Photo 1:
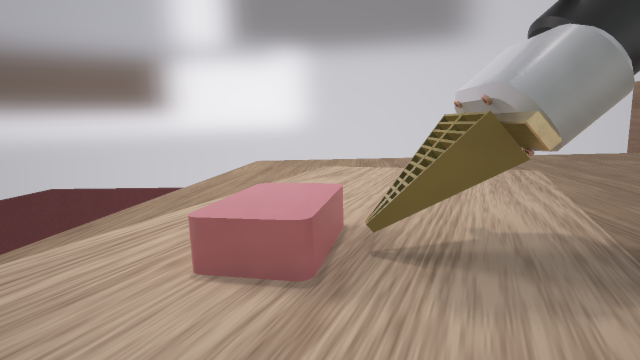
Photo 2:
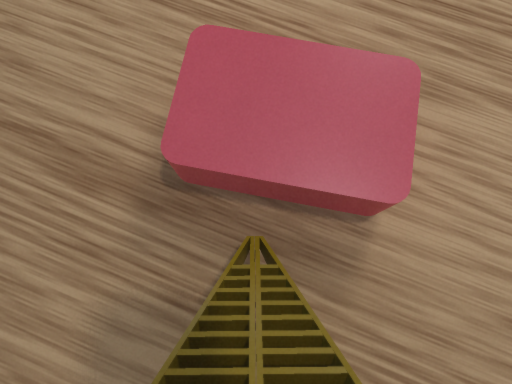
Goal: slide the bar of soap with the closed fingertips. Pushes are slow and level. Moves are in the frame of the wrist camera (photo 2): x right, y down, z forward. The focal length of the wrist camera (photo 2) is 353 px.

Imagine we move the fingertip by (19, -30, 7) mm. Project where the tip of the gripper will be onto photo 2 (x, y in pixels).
(304, 161)

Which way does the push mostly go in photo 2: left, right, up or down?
up

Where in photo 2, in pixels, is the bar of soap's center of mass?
(290, 123)

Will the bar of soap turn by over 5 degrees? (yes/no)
yes
